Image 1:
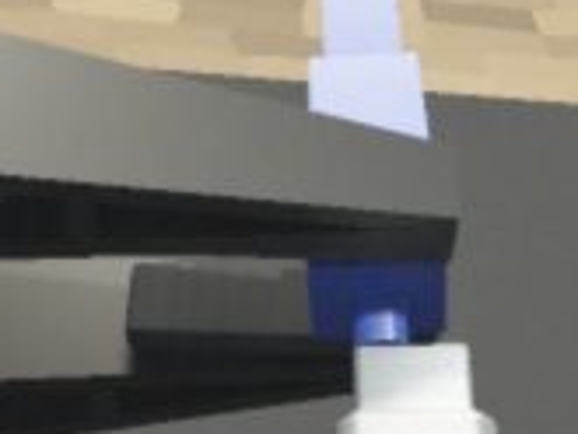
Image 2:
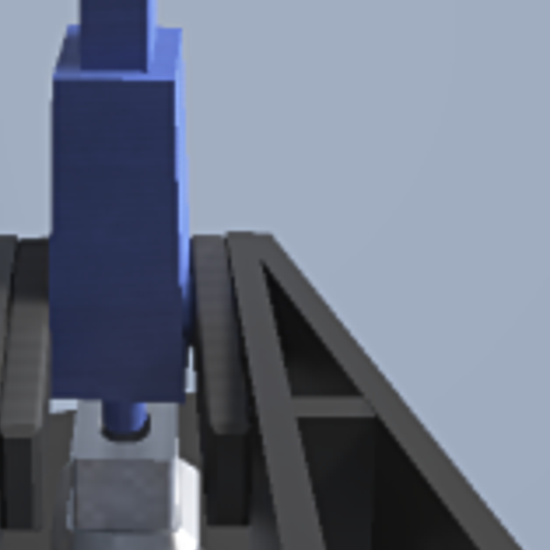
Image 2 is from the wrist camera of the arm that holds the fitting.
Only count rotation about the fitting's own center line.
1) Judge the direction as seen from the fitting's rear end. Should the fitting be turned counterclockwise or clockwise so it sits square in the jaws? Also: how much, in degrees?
counterclockwise, 5.1°
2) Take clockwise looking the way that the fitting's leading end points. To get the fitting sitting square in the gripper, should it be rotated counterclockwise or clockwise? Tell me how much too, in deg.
counterclockwise, 5.1°
